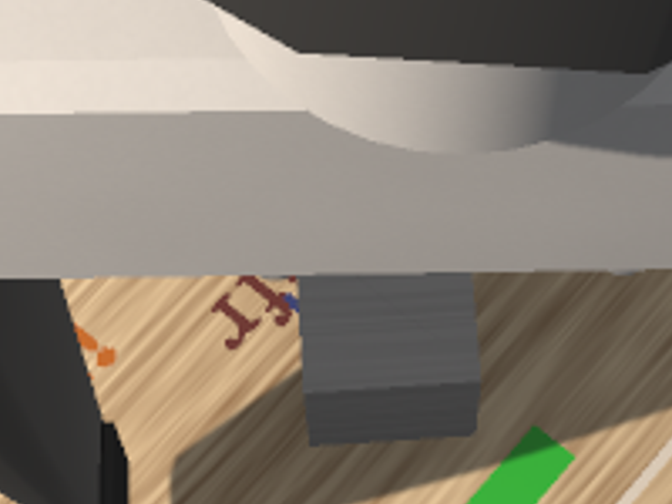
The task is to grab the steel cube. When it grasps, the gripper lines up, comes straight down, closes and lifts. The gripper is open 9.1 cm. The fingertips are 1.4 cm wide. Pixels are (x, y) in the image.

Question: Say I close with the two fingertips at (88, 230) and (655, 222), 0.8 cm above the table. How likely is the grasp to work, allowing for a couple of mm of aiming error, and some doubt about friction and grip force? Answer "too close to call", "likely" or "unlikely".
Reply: too close to call
